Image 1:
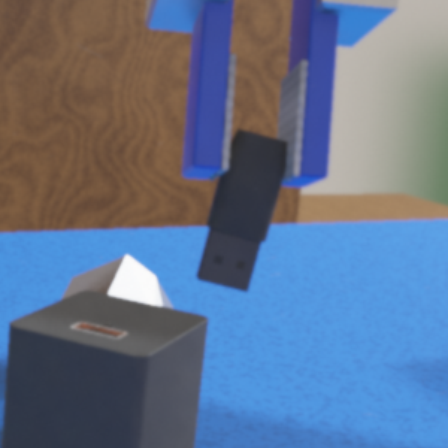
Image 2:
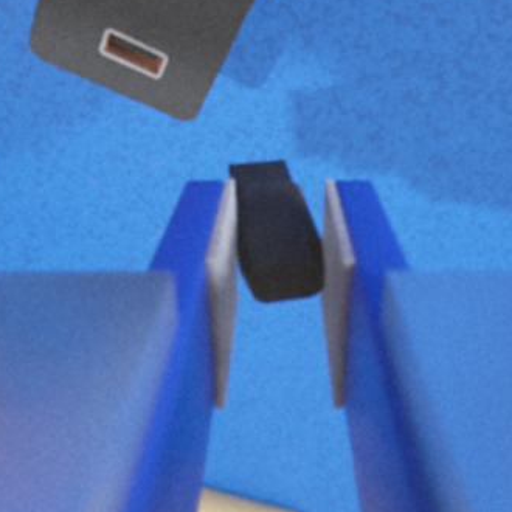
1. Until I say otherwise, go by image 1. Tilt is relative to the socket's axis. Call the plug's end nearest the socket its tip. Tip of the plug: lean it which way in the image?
Right
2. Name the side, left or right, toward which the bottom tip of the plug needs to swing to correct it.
right
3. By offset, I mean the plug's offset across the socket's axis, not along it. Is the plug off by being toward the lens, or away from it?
Toward the lens, 15 mm.
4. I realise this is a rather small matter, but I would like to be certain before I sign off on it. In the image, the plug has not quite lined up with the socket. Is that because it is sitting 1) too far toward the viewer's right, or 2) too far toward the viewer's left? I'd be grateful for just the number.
1
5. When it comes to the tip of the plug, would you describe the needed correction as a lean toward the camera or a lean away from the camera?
Away
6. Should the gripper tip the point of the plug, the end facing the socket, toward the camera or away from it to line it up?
Away from it
